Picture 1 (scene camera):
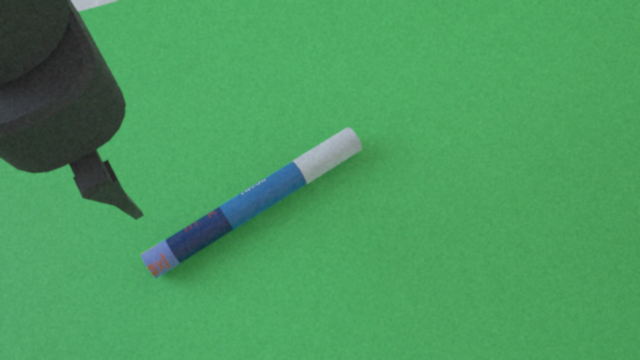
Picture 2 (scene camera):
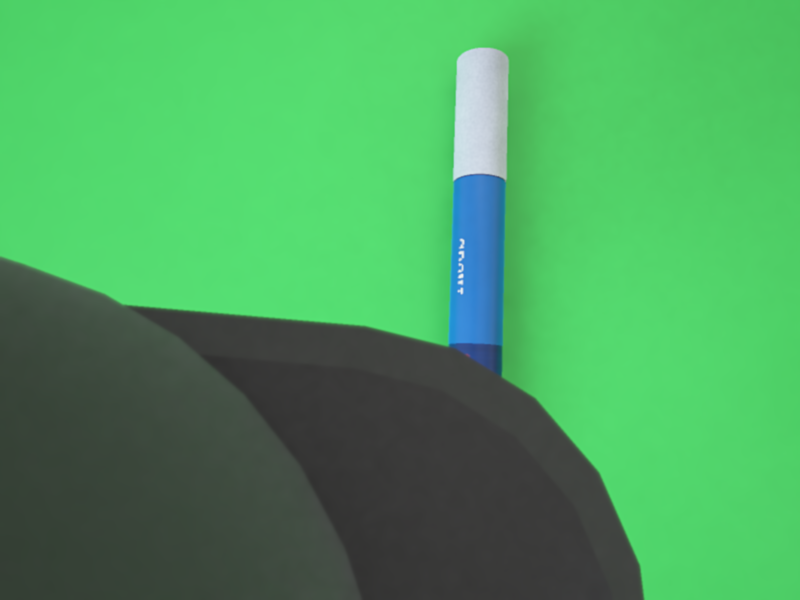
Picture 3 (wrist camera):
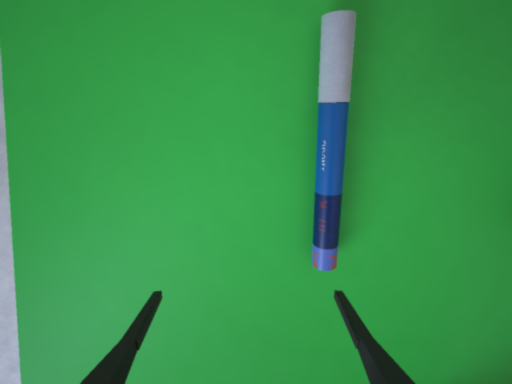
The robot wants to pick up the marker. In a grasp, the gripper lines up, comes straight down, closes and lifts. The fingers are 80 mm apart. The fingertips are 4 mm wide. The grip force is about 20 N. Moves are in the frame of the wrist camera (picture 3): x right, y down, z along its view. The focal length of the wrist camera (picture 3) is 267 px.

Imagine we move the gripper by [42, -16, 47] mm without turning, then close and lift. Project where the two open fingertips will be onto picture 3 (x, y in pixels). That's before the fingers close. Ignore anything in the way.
[254, 240] and [378, 241]

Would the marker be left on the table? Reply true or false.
false
